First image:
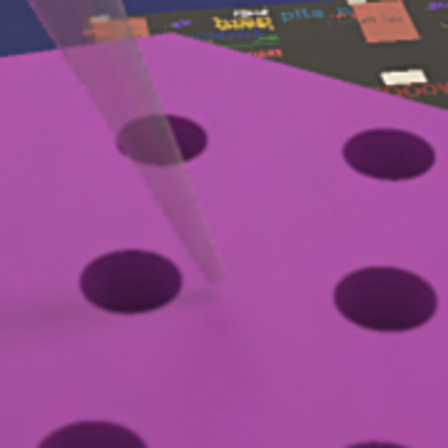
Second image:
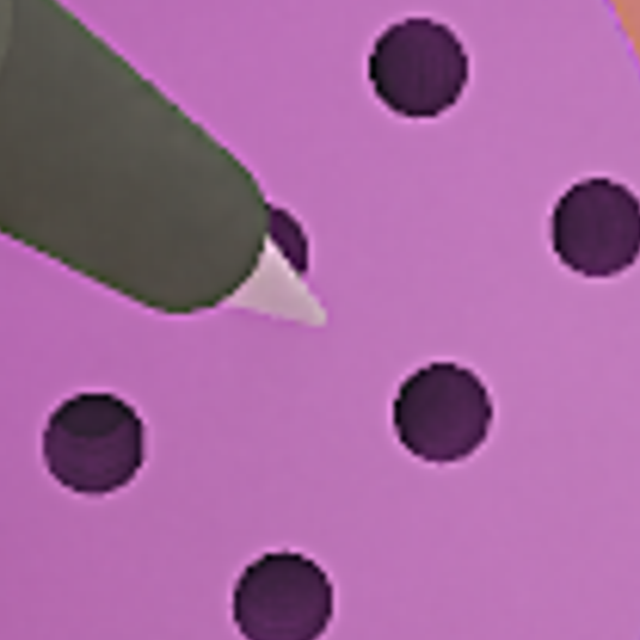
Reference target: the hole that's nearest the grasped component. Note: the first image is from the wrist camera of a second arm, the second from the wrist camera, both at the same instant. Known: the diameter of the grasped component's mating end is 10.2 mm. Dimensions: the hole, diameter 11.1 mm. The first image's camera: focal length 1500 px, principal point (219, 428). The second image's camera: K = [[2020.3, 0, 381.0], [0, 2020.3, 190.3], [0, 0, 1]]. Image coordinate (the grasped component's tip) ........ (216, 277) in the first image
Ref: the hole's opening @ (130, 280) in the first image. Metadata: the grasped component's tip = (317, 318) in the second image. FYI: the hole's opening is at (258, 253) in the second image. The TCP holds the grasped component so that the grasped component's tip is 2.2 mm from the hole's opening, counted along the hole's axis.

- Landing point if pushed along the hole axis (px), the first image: (216, 293)

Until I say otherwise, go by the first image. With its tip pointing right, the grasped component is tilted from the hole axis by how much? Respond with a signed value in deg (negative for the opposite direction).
+22

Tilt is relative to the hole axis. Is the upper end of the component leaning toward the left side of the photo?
Yes
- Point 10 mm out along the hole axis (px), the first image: (128, 203)
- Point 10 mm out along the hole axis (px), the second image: (266, 256)
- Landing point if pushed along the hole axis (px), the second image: (315, 317)
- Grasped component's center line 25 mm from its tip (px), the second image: (263, 281)

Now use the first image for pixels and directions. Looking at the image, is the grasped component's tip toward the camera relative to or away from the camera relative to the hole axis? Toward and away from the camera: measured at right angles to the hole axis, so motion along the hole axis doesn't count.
Toward

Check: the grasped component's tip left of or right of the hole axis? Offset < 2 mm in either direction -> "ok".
Right

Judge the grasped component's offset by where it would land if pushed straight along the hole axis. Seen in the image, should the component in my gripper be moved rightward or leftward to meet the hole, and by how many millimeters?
Leftward, 9 mm
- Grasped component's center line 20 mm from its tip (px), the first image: (140, 127)

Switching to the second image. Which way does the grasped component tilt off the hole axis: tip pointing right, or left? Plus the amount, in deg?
19° right

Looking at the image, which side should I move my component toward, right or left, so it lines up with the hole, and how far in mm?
Left, 6 mm
